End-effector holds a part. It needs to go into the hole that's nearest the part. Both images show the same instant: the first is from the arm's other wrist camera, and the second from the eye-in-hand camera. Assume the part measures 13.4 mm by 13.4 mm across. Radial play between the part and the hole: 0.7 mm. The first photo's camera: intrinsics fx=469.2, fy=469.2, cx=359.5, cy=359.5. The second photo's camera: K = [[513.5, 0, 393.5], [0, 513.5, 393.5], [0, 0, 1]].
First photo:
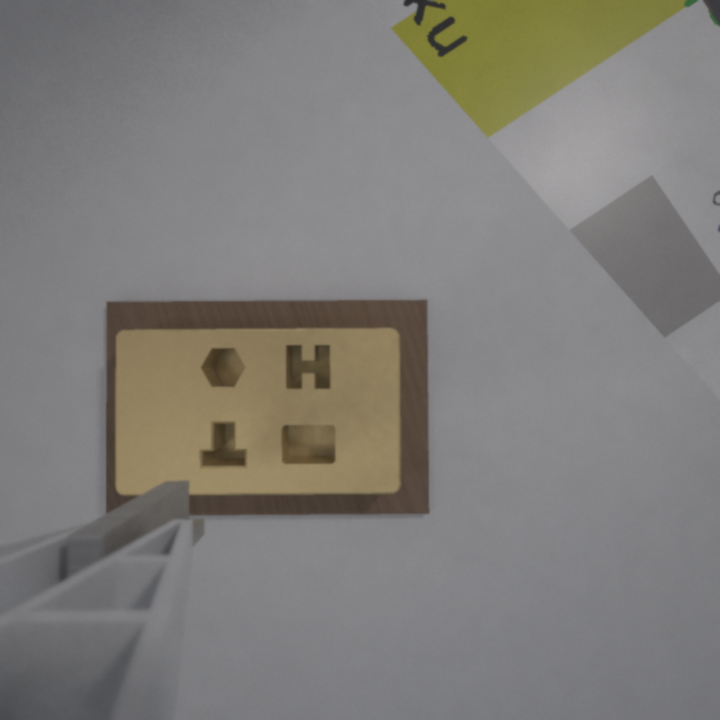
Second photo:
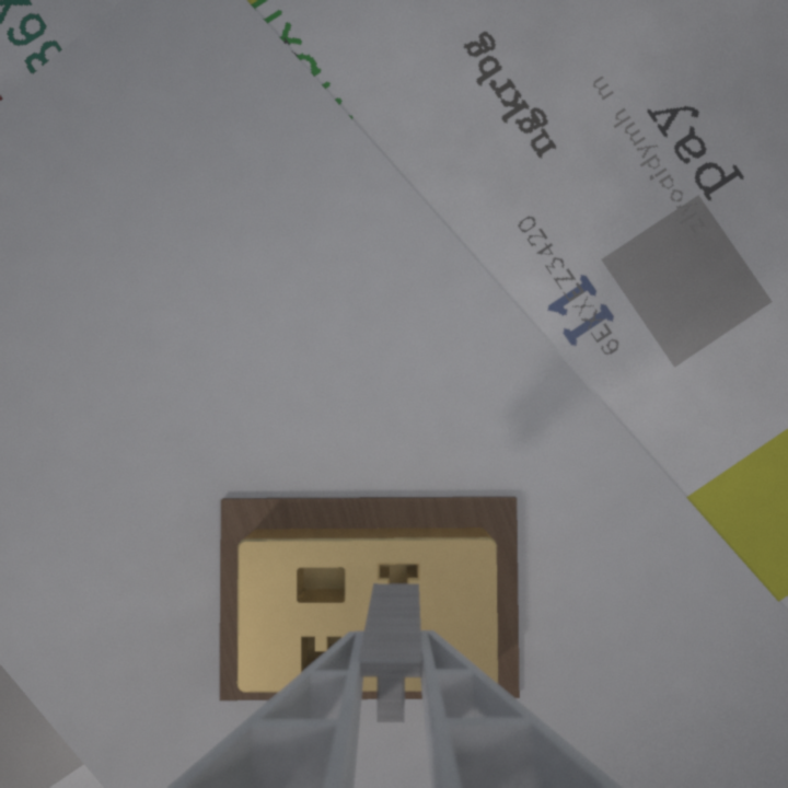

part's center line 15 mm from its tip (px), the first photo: (154, 525)
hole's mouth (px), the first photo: (223, 445)
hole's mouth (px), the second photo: (398, 584)
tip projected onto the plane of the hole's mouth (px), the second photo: (395, 562)

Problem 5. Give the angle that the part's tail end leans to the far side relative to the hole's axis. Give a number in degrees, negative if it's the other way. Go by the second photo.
2
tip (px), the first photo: (178, 507)
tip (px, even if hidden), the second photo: (396, 605)

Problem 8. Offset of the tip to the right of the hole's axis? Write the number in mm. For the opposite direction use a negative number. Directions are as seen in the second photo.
-1.0

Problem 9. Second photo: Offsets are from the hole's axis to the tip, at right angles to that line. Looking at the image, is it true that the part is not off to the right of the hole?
Yes
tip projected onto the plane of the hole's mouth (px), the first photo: (227, 469)
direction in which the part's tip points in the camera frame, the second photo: [0.03, 0.00, 1.00]
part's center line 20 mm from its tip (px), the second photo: (394, 638)

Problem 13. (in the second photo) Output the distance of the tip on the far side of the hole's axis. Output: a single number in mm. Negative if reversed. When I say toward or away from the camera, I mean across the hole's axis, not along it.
-8.4

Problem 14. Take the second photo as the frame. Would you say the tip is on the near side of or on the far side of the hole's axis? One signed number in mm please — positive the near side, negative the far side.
8.4
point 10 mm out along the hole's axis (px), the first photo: (214, 450)
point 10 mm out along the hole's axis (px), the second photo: (399, 594)

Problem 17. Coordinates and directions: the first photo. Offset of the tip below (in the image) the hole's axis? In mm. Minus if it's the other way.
8.4

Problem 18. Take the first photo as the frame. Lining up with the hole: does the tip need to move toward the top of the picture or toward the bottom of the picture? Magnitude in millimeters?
8.4 mm up

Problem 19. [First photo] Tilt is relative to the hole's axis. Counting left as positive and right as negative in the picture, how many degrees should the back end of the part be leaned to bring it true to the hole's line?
2°
